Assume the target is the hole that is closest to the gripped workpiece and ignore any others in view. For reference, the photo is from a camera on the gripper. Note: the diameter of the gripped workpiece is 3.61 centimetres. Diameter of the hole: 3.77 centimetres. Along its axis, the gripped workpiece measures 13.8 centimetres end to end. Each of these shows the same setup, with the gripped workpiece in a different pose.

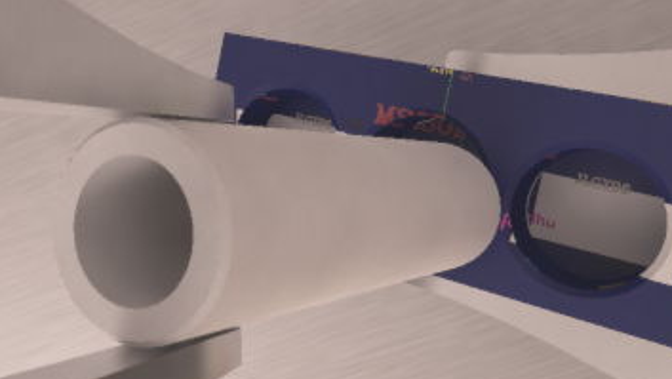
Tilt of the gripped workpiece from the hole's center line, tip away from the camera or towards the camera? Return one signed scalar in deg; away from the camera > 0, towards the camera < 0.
-3
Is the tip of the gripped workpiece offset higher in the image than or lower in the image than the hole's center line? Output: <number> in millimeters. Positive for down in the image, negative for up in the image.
8.2
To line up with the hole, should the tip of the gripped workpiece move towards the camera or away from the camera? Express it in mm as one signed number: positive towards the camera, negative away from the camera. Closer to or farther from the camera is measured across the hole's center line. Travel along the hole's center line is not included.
-6.2
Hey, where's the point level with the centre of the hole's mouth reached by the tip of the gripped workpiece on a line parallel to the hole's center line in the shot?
x=440, y=204

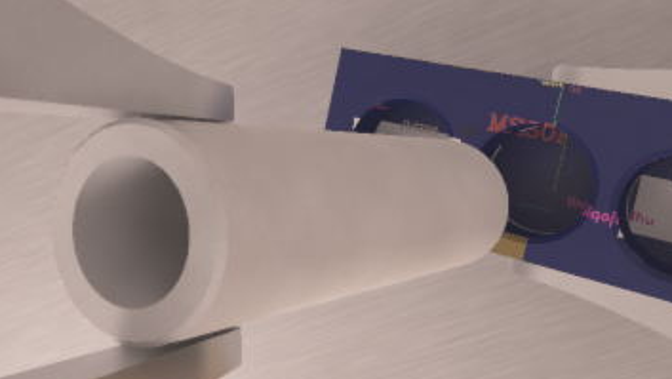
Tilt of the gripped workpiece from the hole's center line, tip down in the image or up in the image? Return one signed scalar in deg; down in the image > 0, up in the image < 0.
0
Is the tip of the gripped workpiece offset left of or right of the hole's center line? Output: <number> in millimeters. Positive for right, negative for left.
-11.0
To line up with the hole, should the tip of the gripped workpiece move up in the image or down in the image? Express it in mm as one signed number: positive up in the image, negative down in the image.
5.7
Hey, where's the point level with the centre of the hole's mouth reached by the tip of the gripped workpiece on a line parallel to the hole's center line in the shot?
x=493, y=197

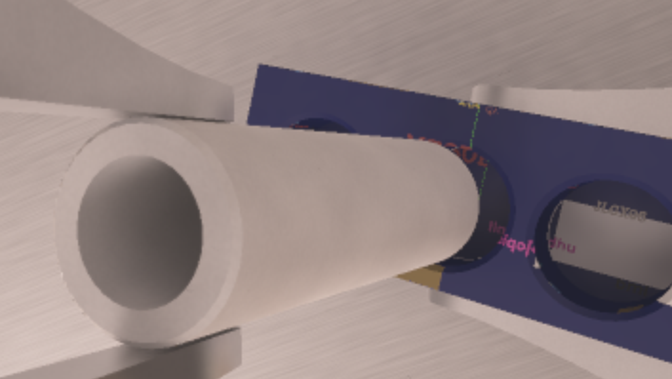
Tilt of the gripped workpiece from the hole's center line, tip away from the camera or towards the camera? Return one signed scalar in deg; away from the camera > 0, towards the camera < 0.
0
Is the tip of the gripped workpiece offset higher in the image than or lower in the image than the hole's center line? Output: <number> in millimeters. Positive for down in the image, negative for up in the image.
-2.2
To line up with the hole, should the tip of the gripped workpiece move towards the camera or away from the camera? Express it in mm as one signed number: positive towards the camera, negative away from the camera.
0.9
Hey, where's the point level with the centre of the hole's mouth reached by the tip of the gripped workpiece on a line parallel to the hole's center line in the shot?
x=440, y=199

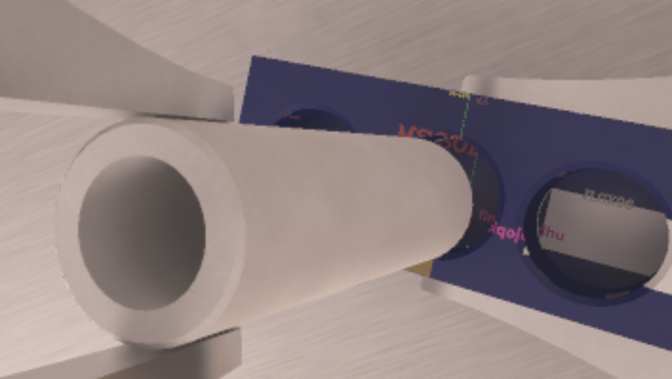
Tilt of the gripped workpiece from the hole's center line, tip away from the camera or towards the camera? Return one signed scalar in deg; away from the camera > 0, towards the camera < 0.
0
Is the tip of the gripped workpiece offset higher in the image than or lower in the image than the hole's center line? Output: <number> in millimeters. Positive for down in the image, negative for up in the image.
0.7
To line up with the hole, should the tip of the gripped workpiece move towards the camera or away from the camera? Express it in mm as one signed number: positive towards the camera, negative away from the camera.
0.0
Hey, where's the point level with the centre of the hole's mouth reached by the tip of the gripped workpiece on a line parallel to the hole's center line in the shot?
x=436, y=196

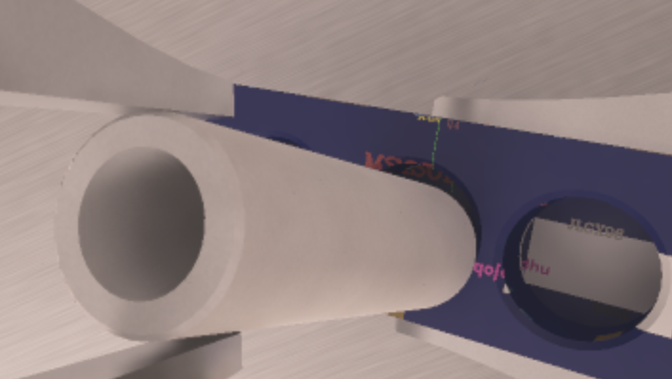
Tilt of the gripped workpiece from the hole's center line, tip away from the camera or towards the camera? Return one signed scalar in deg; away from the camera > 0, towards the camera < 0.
2
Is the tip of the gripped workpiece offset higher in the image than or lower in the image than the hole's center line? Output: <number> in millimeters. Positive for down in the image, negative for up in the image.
5.0
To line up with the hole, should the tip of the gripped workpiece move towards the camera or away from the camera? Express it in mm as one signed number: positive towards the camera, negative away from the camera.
-0.5
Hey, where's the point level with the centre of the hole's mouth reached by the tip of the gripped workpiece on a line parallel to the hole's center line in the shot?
x=413, y=244

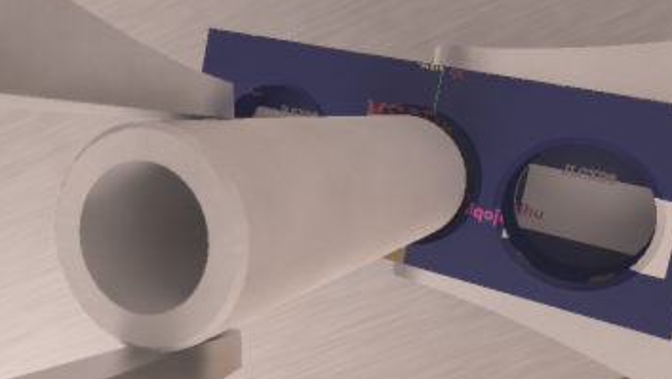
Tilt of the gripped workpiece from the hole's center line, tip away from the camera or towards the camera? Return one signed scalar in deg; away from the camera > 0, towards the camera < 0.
-1
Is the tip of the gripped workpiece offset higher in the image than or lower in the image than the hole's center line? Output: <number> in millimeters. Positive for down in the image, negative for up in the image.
0.1
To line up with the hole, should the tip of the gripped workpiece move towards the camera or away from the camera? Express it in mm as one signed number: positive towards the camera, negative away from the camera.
0.4
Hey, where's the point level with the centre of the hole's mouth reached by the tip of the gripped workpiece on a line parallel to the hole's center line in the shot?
x=406, y=175

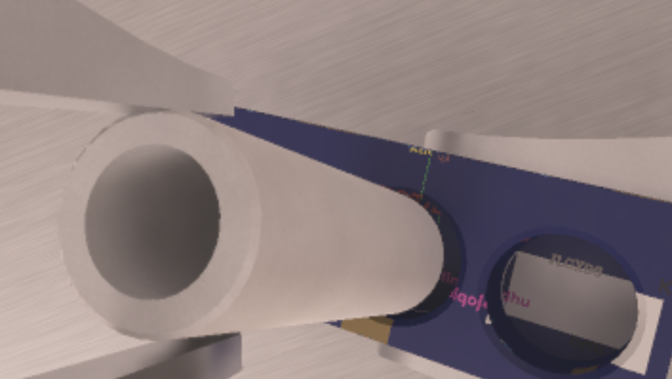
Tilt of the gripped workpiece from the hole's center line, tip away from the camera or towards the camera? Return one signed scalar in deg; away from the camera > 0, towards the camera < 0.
5
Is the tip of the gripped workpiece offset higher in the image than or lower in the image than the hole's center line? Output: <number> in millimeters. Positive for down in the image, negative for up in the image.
-1.9
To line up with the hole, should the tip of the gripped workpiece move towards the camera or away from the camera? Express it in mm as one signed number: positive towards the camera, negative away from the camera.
1.5
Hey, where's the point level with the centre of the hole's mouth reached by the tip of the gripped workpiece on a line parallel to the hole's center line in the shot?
x=388, y=250

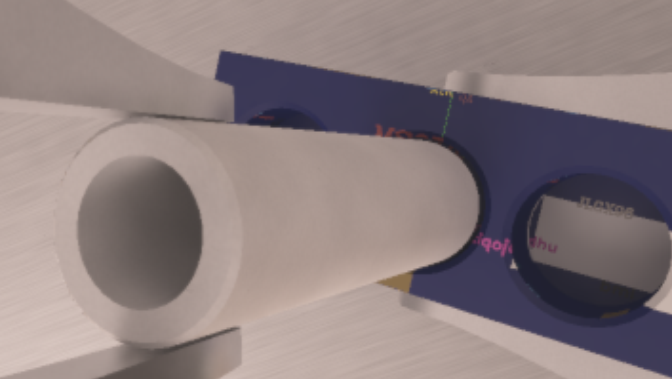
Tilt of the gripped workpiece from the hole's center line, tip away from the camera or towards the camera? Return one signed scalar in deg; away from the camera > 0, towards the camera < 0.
0
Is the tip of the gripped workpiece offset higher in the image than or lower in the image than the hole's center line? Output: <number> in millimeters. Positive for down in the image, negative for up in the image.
0.0
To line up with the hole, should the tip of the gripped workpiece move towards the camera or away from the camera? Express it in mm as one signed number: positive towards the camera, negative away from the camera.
0.0
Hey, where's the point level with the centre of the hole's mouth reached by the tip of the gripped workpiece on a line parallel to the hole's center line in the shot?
x=415, y=202
